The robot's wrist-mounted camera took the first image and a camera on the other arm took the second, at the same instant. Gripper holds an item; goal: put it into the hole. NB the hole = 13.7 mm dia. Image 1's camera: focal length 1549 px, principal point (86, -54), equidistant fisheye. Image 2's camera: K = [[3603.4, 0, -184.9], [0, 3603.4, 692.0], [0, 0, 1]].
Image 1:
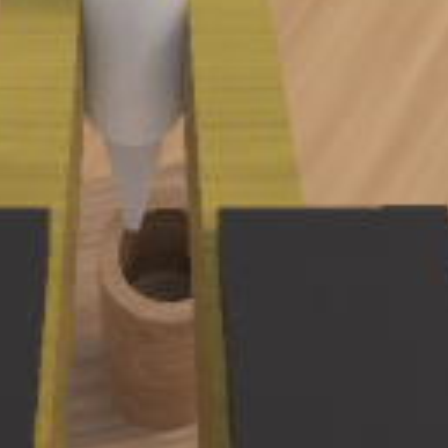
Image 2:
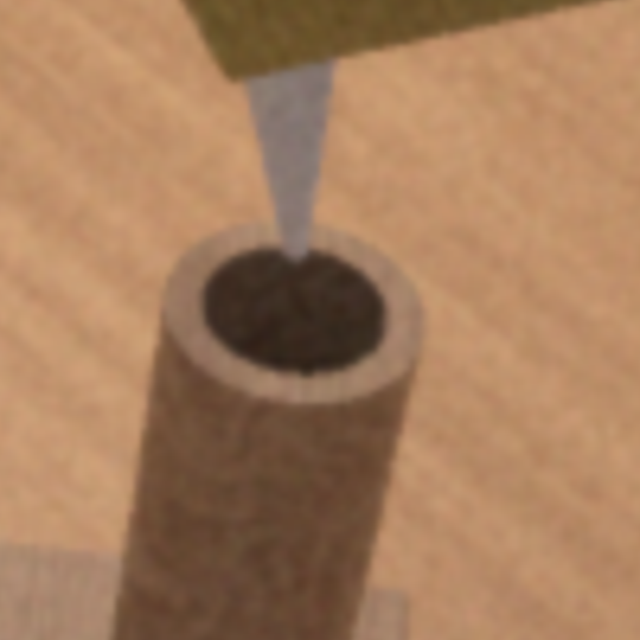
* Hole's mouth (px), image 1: (169, 254)
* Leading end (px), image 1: (133, 225)
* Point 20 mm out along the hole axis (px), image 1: (172, 194)
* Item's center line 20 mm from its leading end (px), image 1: (133, 132)
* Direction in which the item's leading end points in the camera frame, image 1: [0.02, 0.68, 0.73]
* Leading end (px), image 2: (295, 250)
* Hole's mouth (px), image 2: (294, 309)
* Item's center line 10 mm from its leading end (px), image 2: (291, 136)
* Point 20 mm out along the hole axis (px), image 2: (335, 97)
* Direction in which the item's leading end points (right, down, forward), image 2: [0.13, 0.68, 0.72]
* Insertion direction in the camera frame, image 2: [-0.04, 0.64, 0.76]
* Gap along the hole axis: 9.9 mm
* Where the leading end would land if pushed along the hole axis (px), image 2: (276, 352)
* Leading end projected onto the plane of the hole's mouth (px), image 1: (133, 253)

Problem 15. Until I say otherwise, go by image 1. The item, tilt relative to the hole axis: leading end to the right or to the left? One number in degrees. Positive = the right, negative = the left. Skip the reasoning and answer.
+0.2

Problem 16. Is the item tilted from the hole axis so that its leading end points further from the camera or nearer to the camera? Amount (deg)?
10.2 degrees nearer
